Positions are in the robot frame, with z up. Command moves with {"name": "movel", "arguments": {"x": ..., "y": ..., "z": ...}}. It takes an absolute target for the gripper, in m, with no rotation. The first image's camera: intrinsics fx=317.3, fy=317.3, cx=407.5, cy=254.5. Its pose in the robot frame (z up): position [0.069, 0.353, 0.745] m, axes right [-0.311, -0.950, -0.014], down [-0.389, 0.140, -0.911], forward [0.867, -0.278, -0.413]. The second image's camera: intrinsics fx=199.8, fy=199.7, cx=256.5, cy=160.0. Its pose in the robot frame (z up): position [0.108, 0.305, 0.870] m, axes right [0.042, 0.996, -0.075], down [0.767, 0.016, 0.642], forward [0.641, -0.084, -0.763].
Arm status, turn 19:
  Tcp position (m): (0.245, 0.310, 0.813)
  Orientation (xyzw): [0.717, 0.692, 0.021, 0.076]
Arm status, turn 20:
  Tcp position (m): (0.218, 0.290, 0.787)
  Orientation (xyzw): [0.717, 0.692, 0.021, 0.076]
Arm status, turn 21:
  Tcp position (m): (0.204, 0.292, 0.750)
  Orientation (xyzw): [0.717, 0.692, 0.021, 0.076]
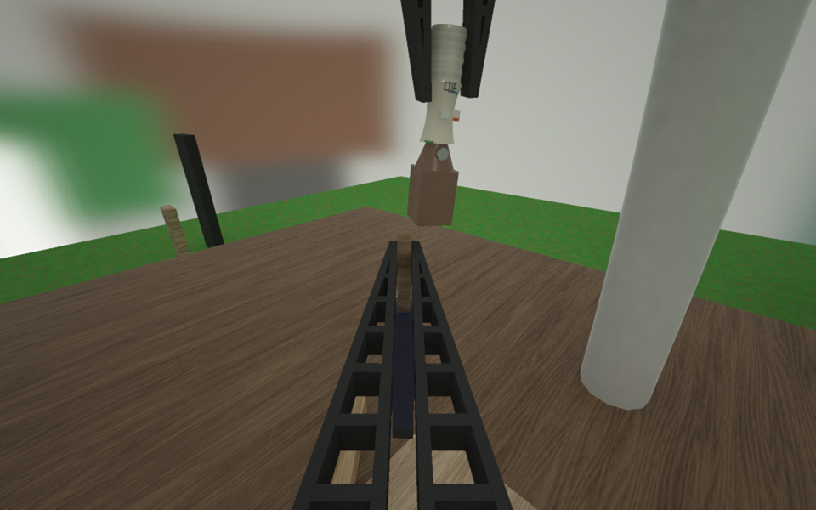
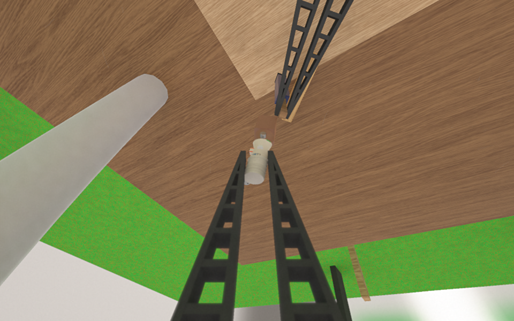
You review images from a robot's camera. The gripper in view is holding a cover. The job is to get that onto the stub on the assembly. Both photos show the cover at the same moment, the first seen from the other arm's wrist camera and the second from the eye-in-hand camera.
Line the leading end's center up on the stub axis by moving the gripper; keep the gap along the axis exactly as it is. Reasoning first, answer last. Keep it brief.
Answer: Now at (0.204, 0.292, 0.750)
Move by (-0.008, 0.015, -0.001)
x: 0.204 - 0.008 = 0.196
y: 0.292 + 0.015 = 0.307
z: 0.750 - 0.001 = 0.749
Final answer: {"name": "movel", "arguments": {"x": 0.196, "y": 0.307, "z": 0.749}}
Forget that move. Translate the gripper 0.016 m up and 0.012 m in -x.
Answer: {"name": "movel", "arguments": {"x": 0.192, "y": 0.292, "z": 0.766}}
